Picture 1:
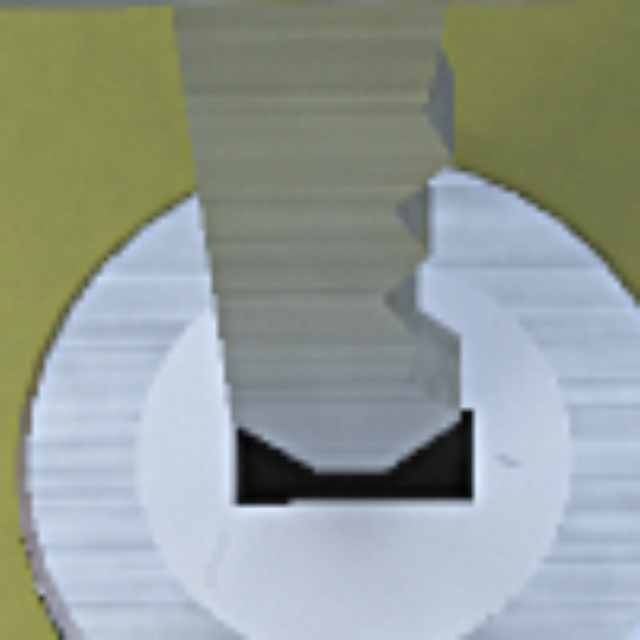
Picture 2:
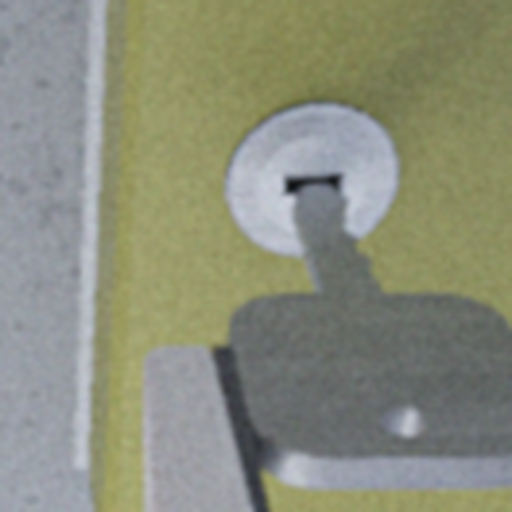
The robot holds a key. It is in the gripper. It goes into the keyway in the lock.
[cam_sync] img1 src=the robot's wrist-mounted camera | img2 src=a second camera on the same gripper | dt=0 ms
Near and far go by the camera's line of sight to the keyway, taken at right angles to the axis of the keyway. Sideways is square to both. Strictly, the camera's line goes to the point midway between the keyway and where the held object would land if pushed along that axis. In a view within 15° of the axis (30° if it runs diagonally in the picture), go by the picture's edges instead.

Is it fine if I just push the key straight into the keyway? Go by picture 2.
Yes. It's lined up and straight, so slide it straight in.
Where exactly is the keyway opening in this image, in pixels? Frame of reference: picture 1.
[354, 457]
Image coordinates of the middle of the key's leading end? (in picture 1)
[351, 430]
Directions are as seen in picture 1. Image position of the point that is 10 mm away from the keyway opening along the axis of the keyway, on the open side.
[341, 281]
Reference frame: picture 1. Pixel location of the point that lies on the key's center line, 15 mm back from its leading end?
[329, 140]
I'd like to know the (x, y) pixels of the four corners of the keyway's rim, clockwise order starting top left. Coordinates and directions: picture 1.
[234, 412], [473, 409], [474, 502], [234, 505]
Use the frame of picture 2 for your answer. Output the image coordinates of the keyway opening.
[313, 185]
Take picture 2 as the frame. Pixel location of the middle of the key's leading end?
[315, 194]
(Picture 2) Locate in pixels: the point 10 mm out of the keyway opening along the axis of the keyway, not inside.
[329, 229]
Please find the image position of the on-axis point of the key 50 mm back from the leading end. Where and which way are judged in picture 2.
[413, 470]
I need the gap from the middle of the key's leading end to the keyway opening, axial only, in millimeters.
1.9 mm
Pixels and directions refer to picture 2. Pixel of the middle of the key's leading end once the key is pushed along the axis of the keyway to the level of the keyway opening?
[312, 185]
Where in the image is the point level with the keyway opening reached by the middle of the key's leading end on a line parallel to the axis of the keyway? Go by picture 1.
[354, 460]
